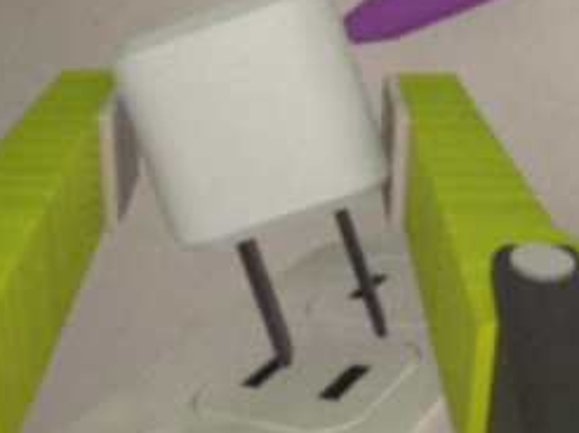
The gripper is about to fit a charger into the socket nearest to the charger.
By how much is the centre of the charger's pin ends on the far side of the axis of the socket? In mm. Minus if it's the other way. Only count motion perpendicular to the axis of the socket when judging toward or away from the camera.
1.4

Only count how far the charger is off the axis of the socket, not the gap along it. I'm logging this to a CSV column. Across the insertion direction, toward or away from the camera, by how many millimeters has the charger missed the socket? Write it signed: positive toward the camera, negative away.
-1.4

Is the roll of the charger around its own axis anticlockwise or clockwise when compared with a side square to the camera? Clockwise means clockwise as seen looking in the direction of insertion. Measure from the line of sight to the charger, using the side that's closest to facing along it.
Clockwise

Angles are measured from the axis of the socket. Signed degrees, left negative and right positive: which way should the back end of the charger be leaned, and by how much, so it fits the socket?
+4.2°

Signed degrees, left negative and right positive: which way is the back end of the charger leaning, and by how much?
-4.2°

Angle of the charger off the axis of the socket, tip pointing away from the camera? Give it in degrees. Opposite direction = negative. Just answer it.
-4.6

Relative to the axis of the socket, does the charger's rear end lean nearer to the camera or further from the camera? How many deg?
4.6° further

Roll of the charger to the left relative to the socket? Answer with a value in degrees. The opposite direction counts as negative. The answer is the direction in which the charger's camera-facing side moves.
-36.6
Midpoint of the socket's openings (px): [304, 376]
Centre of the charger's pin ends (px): [334, 344]
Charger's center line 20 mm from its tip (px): [283, 198]
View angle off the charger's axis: 69.5°
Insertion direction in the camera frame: [0.25, 0.95, 0.17]
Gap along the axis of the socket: 2.4 mm
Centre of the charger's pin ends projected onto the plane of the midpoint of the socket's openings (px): [339, 361]
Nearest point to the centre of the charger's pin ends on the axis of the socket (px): [299, 359]
